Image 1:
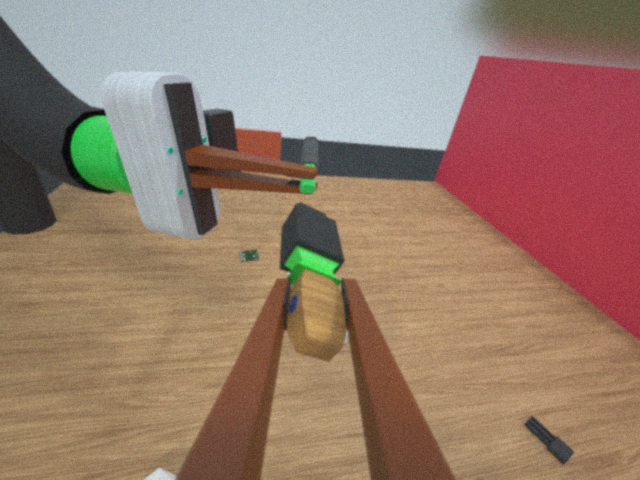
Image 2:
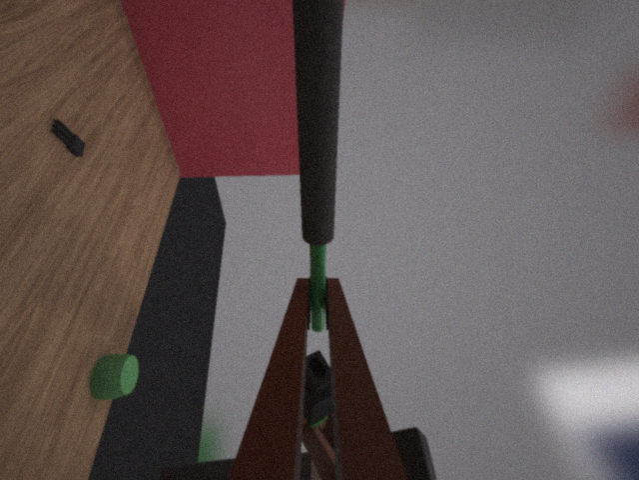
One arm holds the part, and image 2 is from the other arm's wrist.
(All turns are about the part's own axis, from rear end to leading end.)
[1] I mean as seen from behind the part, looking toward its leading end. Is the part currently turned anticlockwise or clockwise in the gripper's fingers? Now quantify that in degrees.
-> 30° clockwise
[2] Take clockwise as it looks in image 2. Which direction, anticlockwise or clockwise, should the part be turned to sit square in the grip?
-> clockwise
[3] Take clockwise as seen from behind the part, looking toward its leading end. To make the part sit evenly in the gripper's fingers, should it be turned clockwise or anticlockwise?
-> anticlockwise
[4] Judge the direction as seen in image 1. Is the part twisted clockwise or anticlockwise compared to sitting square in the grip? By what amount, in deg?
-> 30° clockwise
